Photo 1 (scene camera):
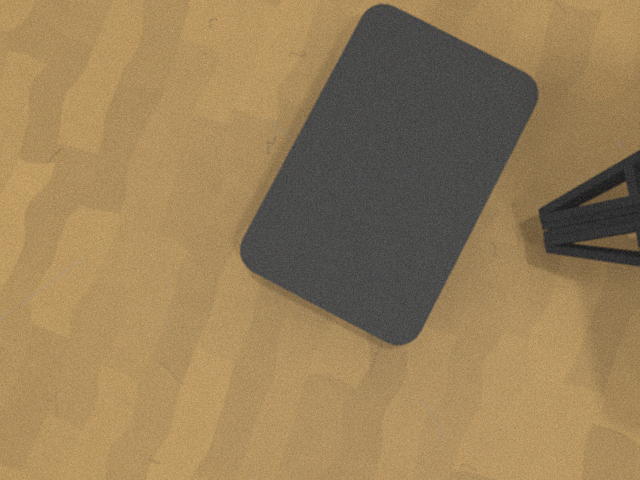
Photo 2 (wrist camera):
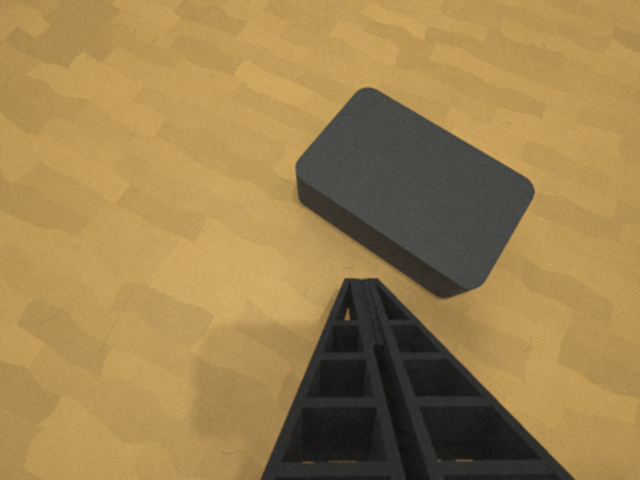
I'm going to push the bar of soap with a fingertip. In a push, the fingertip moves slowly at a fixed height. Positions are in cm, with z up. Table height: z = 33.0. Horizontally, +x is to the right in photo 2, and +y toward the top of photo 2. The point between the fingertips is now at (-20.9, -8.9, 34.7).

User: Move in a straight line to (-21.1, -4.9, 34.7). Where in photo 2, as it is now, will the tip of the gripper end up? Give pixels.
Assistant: (353, 192)

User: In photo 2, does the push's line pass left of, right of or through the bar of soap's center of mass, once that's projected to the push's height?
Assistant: Left of it

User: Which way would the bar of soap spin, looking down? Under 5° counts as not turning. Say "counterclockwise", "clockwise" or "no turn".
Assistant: clockwise
